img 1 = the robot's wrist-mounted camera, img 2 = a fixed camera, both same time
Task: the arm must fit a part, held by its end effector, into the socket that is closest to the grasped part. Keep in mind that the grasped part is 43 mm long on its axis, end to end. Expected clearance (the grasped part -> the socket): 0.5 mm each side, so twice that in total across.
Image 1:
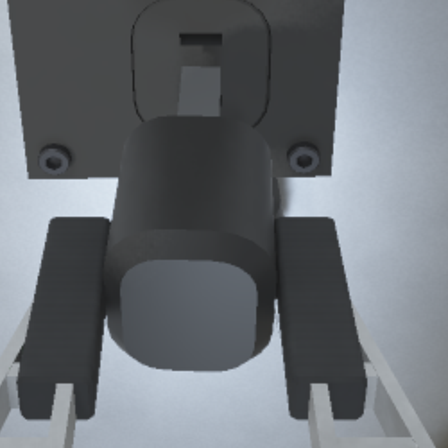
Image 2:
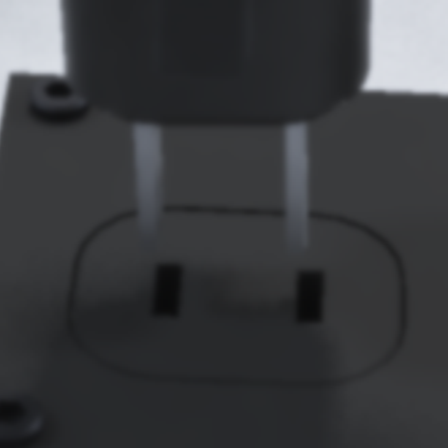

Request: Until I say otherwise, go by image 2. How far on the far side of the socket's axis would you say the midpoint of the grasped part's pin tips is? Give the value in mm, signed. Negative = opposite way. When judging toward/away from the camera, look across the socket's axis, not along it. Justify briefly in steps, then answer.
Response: Image 2: leading end at (224,234), socket at (238,293)
Image 1: leading end at (201,99), socket at (201,70)
Let g be the gap along the axis, d the offset away from image 2's camera, and s the offset to the right in image 2
s ≈ -1.5 mm
In image 2 it looks 5.0 mm out along the axis: 0.76 g + 0.65 d = 5.0
In image 1 it looks -0.1 mm across the axis (right is positive): -1.0 d - 0.01 s = -0.1
Solving: g = 6.5 mm, d = 0.1 mm
Answer: 0.1
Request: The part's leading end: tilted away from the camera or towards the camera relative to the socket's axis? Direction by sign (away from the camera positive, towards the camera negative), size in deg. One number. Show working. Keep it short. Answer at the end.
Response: Leading end at (224,234)
10 mm back along its center line: (222,140)
If it were straight, that would be at (228,143)
The difference has a component of 3.3 px away from the camera
At about 7.05 px/mm, that's 3.3 / 7.05 = 0.5 mm
Its back end leans asin(0.5 / 10) = 3° that way, so its leading end points towards the camera
Answer: -3
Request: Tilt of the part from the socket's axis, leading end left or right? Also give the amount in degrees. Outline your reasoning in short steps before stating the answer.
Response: Leading end at (224,234)
10 mm back along its center line: (222,140)
If it were straight, that would be at (228,143)
The difference has a component of 6.4 px left
At about 11.7 px/mm, that's 6.4 / 11.7 = 0.5 mm
Its back end leans asin(0.5 / 10) = 3° that way, so its leading end points right
Answer: 3 deg right
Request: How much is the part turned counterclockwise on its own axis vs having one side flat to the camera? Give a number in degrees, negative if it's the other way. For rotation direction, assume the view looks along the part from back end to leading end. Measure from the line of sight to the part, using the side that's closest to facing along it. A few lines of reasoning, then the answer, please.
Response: Across its leading end, its midline runs from (143,234) to (305,235)
Square to the camera, that would run from (143,237) to (305,232)
So it's rolled about 4° clockwise
Answer: -4
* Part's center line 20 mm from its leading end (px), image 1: (196,185)
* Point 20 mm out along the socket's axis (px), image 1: (202,143)
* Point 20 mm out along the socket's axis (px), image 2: (247,112)
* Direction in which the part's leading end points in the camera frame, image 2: [-0.02, 0.85, 0.53]
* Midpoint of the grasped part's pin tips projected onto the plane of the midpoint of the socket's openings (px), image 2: (222,291)
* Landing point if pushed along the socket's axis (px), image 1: (200,77)
